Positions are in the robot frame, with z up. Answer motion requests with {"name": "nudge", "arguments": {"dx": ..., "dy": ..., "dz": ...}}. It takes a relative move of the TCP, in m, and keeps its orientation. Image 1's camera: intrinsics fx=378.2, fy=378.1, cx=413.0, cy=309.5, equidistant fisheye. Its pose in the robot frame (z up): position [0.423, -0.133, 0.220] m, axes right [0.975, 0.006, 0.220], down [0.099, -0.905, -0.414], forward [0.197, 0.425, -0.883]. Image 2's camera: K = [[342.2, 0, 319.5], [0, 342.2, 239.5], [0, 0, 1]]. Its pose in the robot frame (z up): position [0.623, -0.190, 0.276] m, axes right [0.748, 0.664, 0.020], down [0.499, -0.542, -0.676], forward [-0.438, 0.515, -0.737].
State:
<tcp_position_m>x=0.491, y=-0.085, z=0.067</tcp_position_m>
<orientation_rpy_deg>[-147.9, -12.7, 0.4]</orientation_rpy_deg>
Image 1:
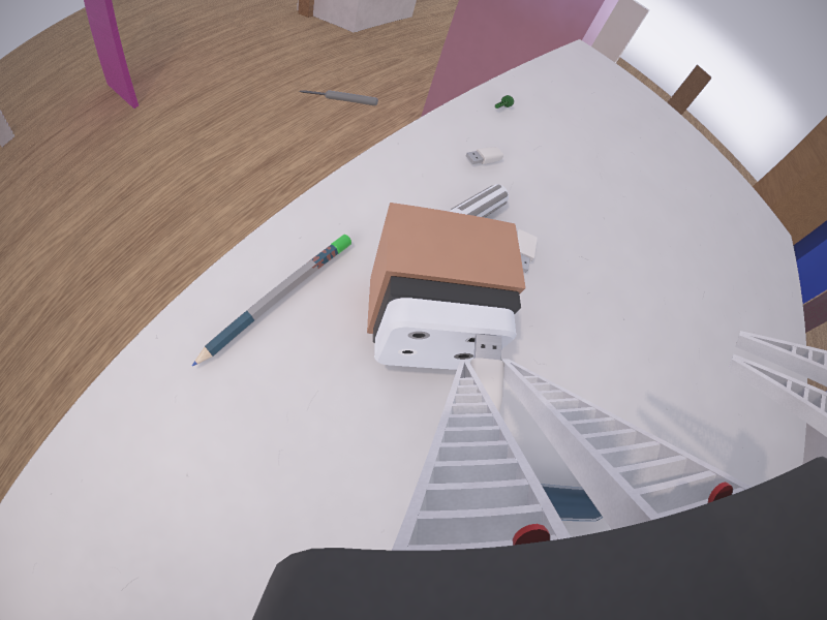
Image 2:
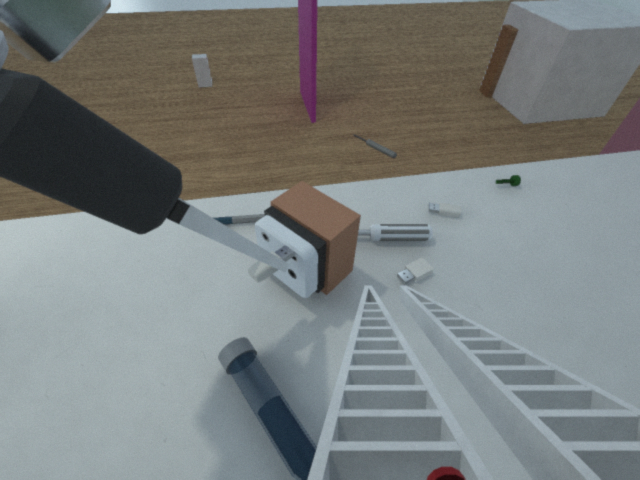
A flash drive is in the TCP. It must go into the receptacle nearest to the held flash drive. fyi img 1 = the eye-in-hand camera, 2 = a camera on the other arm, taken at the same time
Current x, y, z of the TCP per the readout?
x=0.491, y=-0.085, z=0.067

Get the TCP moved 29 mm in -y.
{"name": "nudge", "arguments": {"dx": 0.000, "dy": -0.029, "dz": 0.000}}
